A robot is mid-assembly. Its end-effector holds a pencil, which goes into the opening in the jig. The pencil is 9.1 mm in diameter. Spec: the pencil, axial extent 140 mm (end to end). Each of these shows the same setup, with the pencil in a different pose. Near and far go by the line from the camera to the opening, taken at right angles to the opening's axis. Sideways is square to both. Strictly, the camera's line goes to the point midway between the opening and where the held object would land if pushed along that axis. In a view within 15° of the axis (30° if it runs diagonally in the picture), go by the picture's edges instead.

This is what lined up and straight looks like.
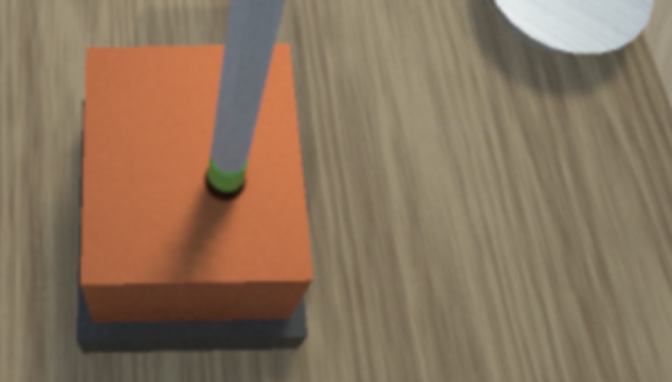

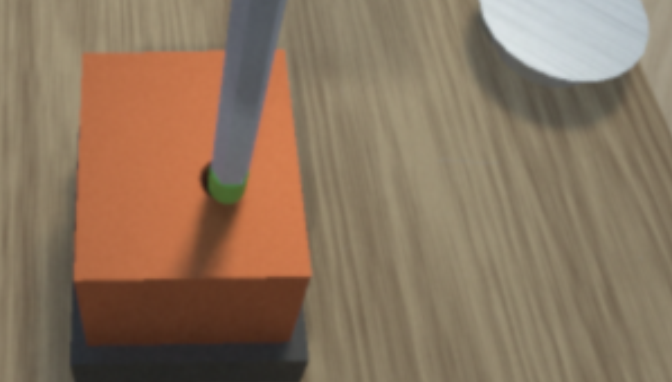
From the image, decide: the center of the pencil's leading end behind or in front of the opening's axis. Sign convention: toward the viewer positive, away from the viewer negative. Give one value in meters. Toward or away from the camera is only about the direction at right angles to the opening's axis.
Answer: 0.0028
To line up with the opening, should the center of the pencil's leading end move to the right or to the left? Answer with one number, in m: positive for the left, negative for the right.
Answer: 0.0017
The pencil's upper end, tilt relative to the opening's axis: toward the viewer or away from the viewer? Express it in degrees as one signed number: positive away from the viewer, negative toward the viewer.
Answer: -6
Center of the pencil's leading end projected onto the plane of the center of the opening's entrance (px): (226, 191)

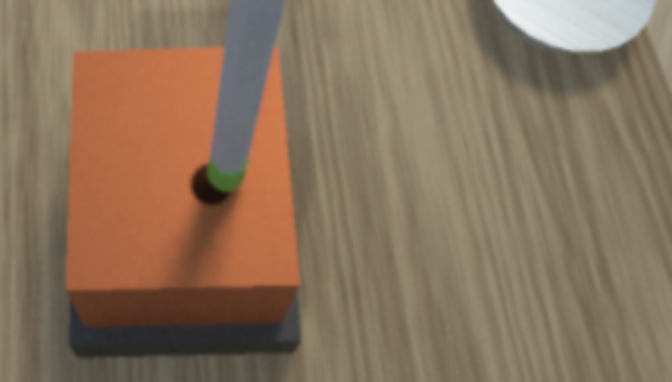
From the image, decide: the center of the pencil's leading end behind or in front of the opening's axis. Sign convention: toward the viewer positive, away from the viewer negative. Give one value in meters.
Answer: -0.0018
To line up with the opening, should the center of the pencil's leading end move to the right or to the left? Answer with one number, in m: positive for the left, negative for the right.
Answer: 0.0034
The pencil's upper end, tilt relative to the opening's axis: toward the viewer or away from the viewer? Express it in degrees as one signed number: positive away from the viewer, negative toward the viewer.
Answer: 0
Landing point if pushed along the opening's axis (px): (225, 178)

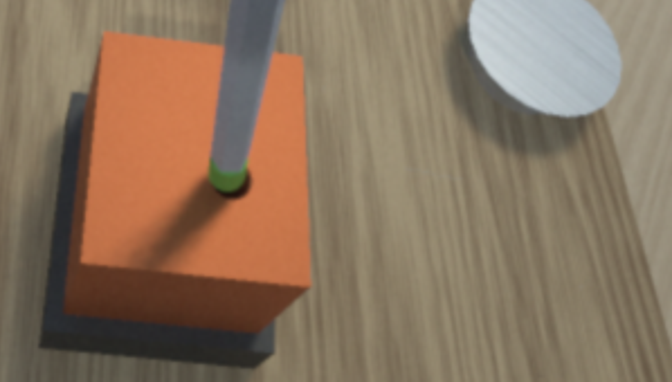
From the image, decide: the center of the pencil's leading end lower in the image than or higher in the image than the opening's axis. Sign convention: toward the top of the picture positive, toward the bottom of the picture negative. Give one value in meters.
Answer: -0.0006
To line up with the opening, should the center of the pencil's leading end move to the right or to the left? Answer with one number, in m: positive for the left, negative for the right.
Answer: -0.0025
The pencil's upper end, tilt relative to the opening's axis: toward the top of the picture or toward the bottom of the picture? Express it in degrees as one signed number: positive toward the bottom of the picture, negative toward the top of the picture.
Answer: 3
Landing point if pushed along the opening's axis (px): (221, 180)

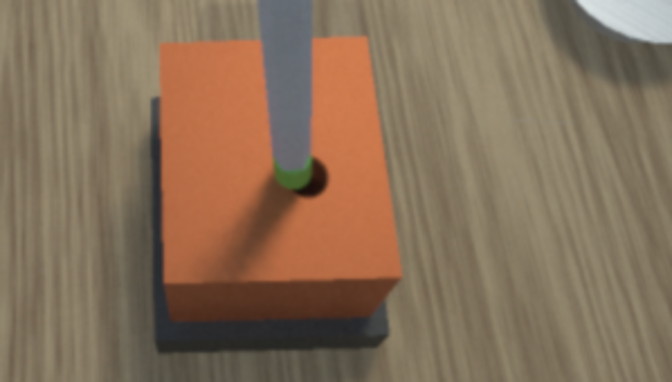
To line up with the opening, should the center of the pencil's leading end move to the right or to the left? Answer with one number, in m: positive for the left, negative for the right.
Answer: -0.0036
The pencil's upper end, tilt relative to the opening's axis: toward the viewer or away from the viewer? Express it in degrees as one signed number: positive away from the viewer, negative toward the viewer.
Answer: -2
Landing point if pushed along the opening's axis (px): (292, 173)

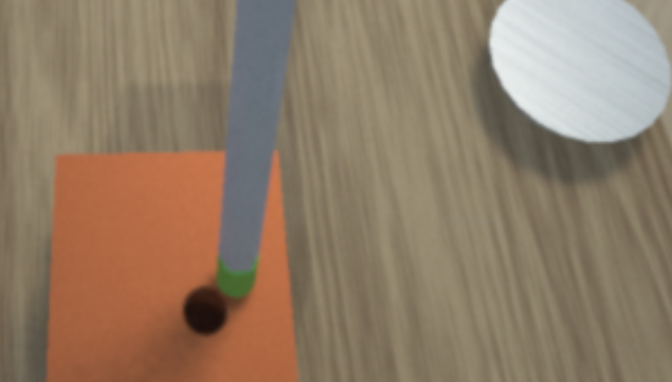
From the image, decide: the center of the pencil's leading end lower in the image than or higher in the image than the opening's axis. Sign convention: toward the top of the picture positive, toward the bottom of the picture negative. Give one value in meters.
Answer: 0.0065
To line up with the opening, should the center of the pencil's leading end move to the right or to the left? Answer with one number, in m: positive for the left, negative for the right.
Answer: 0.0071
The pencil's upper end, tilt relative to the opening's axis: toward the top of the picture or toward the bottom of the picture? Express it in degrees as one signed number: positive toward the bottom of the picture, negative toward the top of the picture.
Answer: -11
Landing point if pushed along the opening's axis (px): (235, 280)

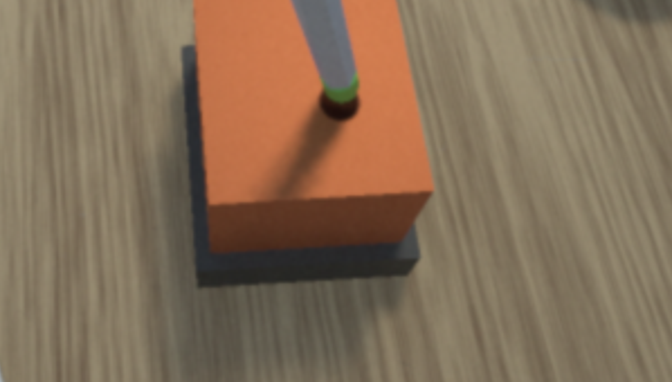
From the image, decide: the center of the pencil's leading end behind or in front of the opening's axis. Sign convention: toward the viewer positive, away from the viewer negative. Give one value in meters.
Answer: -0.0016
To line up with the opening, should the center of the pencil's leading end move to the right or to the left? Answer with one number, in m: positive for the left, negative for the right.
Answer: -0.0007
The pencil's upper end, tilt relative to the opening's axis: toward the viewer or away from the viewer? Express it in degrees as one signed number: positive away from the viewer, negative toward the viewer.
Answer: -12
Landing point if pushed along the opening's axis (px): (338, 95)

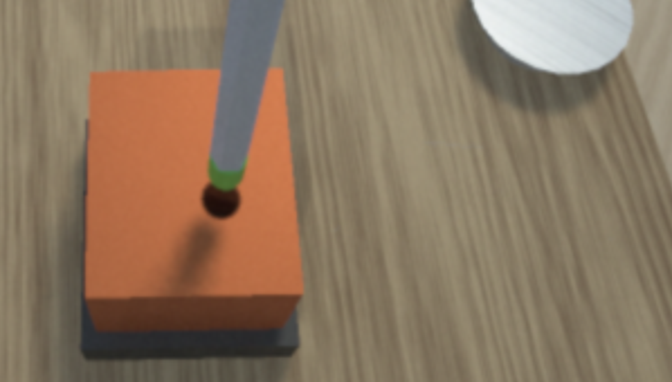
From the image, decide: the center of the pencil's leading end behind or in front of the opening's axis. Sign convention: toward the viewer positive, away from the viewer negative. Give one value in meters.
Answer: -0.0002
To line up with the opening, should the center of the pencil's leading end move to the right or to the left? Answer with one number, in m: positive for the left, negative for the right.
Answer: -0.0001
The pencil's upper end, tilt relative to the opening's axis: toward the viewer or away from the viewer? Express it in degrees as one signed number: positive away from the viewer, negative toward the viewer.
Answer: 0
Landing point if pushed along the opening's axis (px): (220, 198)
